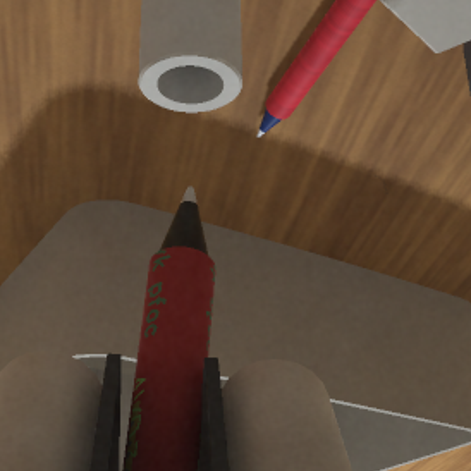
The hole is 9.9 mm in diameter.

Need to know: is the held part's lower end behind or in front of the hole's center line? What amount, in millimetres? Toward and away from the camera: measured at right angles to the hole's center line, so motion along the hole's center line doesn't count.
3.2 mm in front
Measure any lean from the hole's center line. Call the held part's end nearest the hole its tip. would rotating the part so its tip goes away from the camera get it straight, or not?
no
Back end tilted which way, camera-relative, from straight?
Toward the camera.
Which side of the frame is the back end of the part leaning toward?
Left
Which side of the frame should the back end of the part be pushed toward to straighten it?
Right
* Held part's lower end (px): (190,188)
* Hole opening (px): (190,85)
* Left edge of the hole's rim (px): (157,84)
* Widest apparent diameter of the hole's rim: 67 px
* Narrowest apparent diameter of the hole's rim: 38 px
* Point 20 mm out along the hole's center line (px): (188,201)
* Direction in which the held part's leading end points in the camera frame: [0.13, -0.88, 0.45]
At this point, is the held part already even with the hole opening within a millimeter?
No
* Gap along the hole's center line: 19.6 mm
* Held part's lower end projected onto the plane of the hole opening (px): (191,72)
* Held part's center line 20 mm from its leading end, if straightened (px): (187,324)
